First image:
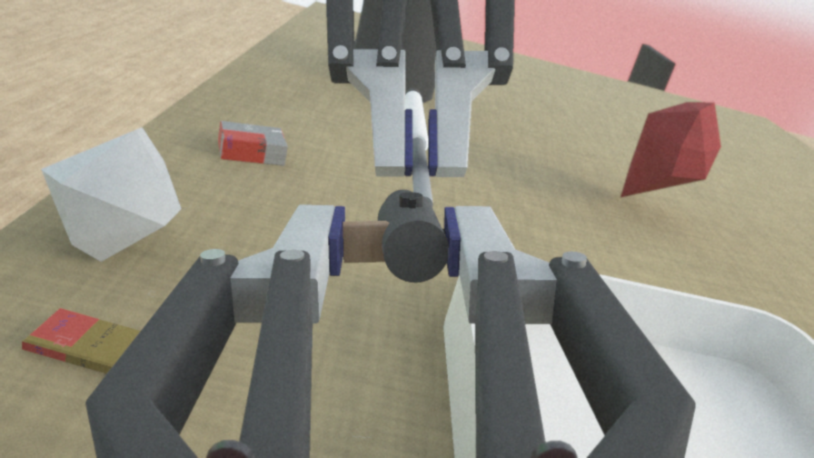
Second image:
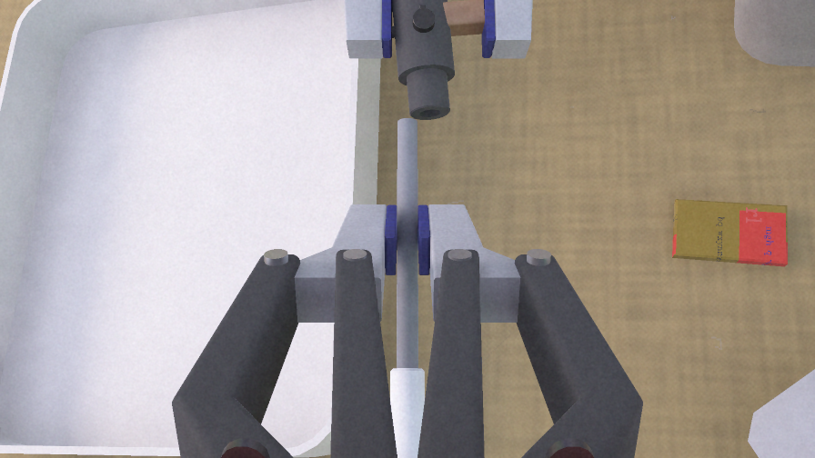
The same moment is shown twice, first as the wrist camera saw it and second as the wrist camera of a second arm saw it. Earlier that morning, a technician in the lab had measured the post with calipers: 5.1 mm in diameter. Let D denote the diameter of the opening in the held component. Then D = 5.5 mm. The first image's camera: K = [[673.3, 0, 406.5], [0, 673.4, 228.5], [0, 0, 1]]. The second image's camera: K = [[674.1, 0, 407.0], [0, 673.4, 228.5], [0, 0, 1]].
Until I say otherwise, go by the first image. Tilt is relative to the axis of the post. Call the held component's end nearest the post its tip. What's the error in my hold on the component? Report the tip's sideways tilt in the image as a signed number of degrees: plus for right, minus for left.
-5°
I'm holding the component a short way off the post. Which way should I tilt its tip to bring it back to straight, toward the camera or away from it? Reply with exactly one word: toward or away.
toward
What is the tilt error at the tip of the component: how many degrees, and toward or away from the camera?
4° away from the camera
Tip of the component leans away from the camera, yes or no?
Yes
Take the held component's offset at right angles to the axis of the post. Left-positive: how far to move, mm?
-6 mm
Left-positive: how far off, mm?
6 mm
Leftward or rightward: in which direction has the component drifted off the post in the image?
Leftward
